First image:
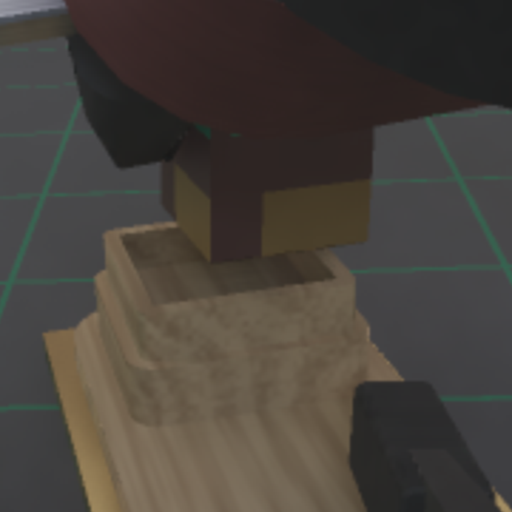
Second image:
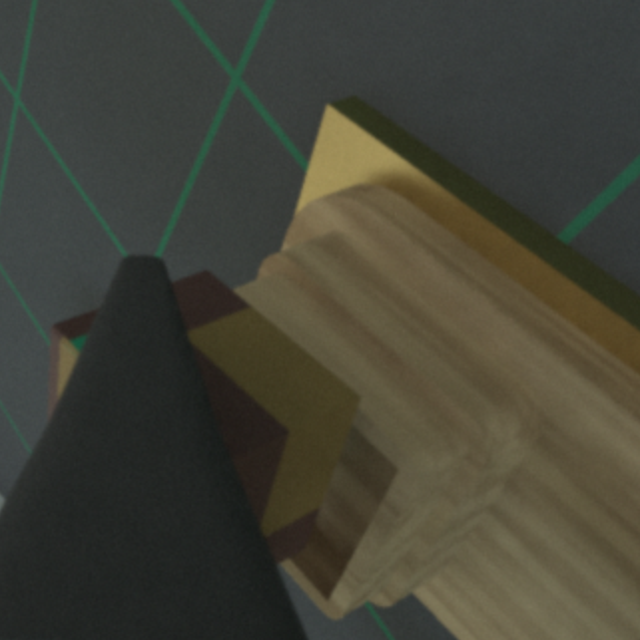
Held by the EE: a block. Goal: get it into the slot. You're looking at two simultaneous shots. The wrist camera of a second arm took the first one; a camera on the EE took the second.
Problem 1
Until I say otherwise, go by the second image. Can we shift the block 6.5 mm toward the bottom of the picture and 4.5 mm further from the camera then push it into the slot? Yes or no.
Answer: No. Roll the block 4 degrees clockwise, as seen from its back end. Then make that move, and guide it straight in.
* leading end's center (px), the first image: (259, 224)
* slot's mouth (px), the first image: (221, 255)
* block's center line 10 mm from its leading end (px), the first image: (261, 161)
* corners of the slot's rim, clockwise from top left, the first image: (118, 234), (280, 212), (337, 278), (153, 305)
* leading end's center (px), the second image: (259, 411)
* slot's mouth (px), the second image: (282, 462)
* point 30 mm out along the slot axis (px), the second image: (68, 574)
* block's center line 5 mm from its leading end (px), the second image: (225, 426)
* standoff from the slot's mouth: 2.6 mm
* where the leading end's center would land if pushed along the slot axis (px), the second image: (276, 402)
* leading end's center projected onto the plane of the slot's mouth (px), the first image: (260, 240)
